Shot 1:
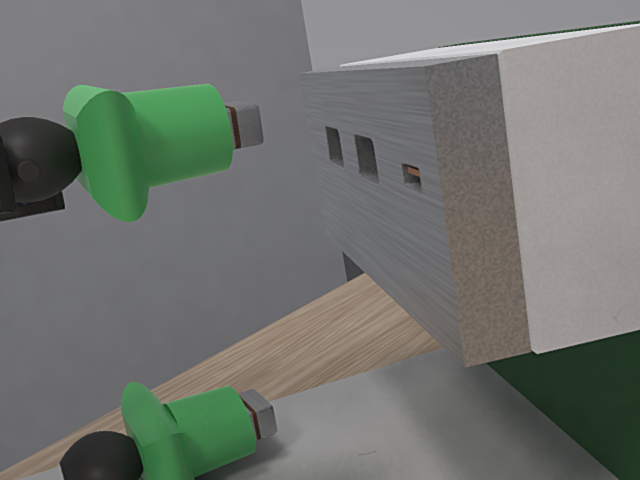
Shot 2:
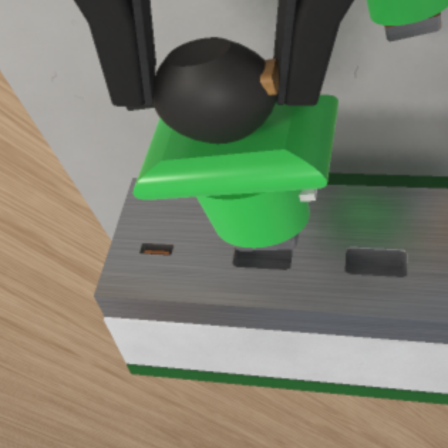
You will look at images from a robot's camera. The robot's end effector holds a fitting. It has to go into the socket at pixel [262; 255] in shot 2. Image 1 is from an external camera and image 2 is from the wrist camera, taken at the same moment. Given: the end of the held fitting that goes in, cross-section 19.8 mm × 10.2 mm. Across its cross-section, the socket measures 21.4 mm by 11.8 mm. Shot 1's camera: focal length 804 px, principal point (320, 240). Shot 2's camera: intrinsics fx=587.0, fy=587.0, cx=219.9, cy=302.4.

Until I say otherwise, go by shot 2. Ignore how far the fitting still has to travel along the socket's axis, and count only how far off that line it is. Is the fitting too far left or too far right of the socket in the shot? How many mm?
Right, 2.4 mm
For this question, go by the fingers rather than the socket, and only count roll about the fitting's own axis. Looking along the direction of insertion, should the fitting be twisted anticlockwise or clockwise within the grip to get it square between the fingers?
anticlockwise
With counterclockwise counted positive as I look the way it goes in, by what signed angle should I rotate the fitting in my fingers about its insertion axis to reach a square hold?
12°
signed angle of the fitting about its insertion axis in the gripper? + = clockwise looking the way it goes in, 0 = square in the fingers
+12°
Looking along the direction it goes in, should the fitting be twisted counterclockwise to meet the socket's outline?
Yes.
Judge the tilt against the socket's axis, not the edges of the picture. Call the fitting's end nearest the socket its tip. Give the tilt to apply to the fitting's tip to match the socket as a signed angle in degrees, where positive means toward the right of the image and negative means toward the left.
-11°
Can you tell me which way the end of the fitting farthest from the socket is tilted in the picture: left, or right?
Left
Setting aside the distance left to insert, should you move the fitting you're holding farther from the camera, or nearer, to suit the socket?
Farther
